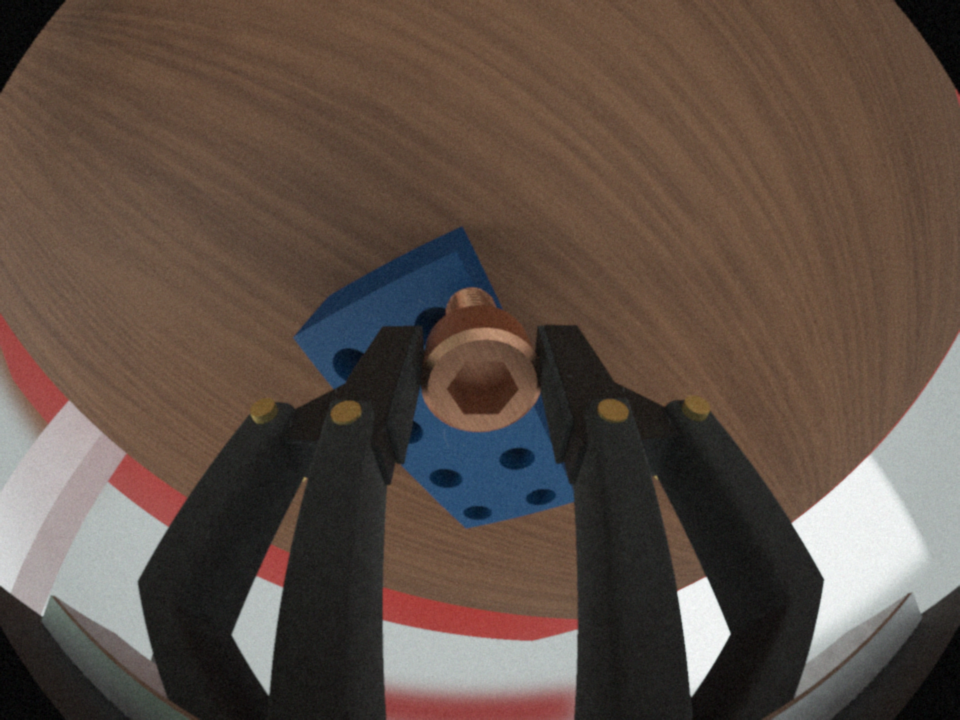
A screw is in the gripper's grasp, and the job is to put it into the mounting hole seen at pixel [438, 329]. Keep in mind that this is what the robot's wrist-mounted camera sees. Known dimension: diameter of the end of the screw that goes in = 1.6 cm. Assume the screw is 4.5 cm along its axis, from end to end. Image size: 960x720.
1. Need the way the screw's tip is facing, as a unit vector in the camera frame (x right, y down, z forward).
[-0.08, -0.47, 0.88]
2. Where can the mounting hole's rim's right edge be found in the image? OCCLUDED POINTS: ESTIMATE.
[462, 332]
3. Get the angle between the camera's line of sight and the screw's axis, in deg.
20
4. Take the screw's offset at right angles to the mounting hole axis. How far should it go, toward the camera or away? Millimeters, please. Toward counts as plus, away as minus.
-10 mm
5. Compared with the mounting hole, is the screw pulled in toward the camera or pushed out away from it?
Pulled in
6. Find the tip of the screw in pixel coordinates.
[470, 310]
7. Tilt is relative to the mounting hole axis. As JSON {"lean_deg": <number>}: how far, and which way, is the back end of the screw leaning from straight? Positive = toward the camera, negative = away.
{"lean_deg": 6}
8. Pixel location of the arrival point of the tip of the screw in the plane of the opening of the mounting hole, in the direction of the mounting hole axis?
[471, 305]
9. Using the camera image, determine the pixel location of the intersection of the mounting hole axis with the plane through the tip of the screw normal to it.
[437, 334]
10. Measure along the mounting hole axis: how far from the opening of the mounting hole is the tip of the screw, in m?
0.004 m
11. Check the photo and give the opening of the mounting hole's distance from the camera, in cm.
11.5 cm
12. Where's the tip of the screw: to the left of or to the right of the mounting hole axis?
Right
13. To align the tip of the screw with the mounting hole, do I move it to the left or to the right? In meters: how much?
0.010 m left
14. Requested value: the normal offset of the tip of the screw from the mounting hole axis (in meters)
0.014
